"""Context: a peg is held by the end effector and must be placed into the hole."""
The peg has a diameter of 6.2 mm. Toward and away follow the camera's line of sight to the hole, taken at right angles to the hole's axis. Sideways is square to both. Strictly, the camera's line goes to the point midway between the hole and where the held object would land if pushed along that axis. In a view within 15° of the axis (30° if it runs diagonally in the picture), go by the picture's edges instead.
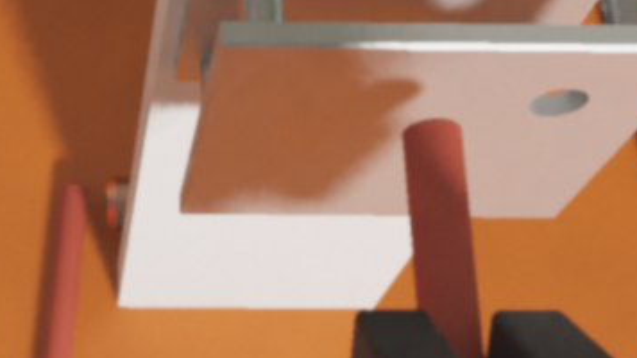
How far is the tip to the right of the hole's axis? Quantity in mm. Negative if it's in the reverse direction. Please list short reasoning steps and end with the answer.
Tip at (431, 127), hole at (558, 103)
Gap along the axis ≈ 6.6 mm
Pushed straight in, it lands at (424, 74)
Its miss has a component of 128.5 px left
Scale that way ≈ 9.48 px/mm
Offset = 128.5 / 9.48 = 13.6 mm
Answer: -13.6
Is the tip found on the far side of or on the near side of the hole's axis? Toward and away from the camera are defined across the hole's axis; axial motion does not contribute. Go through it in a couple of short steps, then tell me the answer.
Tip at (431, 127), hole at (558, 103)
Gap along the axis ≈ 6.6 mm
Pushed straight in, it lands at (424, 74)
Its miss has a component of 50.4 px to the near side
Scale that way ≈ 4.16 px/mm
Offset = 50.4 / 4.16 = 12.1 mm
Answer: near side
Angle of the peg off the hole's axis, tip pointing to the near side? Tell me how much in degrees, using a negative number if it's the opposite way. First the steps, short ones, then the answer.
Tip at (431, 127)
20 mm back along its center line: (447, 308)
If it were straight, that would be at (452, 303)
The difference has a component of 5.4 px to the far side
At about 3.19 px/mm, that's 5.4 / 3.19 = 1.7 mm
Its tail end leans asin(1.7 / 20) = 5° that way, so its tip points to the near side
Answer: 5
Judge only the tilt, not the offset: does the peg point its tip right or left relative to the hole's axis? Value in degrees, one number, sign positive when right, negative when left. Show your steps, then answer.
Tip at (431, 127)
20 mm back along its center line: (447, 308)
If it were straight, that would be at (452, 303)
The difference has a component of 6.2 px left
At about 10.19 px/mm, that's 6.2 / 10.19 = 0.6 mm
Its tail end leans asin(0.6 / 20) = 2° that way, so its tip points right
Answer: 2
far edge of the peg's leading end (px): (433, 136)
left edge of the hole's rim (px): (528, 107)
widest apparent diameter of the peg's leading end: 52 px
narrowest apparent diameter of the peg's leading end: 18 px
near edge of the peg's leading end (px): (428, 118)
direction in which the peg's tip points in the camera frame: [0.00, -0.96, 0.29]
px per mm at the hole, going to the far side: 4.0
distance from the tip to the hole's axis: 18.2 mm
